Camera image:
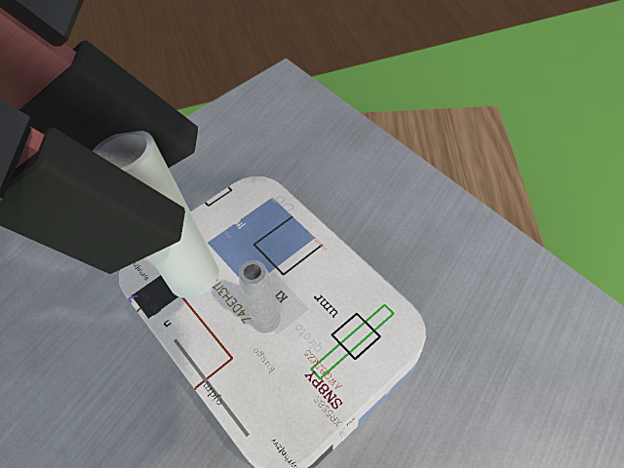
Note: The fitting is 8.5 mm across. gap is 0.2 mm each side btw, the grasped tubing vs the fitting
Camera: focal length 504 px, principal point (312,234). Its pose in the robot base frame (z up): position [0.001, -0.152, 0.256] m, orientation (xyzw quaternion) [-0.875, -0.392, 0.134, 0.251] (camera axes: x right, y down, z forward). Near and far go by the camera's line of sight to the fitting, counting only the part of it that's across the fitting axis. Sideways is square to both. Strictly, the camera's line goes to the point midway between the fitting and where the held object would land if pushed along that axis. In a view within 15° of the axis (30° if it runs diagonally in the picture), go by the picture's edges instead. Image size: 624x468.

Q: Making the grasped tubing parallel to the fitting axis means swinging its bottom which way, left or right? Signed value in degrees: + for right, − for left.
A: -4

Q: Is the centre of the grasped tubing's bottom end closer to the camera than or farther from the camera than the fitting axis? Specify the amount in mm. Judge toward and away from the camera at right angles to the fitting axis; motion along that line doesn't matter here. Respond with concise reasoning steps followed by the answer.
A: Bottom at (194,277), fitting at (252,271)
Gap along the axis ≈ 9.0 mm
Pushed straight on, it lands at (203,295)
Its miss has a component of 4.3 px closer to the camera
Scale that way ≈ 3.66 px/mm
Offset = 4.3 / 3.66 = 1.2 mm
Final answer: 1.2 mm closer

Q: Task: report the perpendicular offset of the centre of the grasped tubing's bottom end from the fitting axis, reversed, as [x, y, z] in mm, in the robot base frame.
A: [2.7, 12.4, 0.0]

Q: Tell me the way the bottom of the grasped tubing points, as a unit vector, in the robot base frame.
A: [0.19, 0.01, -0.98]

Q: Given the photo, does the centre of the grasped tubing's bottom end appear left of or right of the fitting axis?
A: Left

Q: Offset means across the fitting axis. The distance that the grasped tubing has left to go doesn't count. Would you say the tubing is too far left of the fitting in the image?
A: Yes

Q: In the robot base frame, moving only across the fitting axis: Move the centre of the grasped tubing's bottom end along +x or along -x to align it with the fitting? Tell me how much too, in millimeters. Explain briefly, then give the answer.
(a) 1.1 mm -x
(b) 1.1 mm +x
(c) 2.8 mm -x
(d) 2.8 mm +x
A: Move right ≈ 12.6 mm, along [0.31, 0.95, 0.00]
Move farther from the camera ≈ 1.2 mm, along [-0.95, 0.31, 0.00]
x: 12.6 × 0.31 + 1.2 × -0.95 = 2.8 mm
Final answer: d

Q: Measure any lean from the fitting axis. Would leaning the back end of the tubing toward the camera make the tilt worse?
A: No

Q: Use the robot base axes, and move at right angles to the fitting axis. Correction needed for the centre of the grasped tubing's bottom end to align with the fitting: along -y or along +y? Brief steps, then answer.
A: Move right ≈ 12.6 mm, along [0.31, 0.95, 0.00]
Move farther from the camera ≈ 1.2 mm, along [-0.95, 0.31, 0.00]
y: 12.6 × 0.95 + 1.2 × 0.31 = 12.3 mm
Final answer: +y
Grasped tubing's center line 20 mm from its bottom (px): (158,216)
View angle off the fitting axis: 30°
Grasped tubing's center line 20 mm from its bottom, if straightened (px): (169,226)
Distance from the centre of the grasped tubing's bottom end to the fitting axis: 12.7 mm
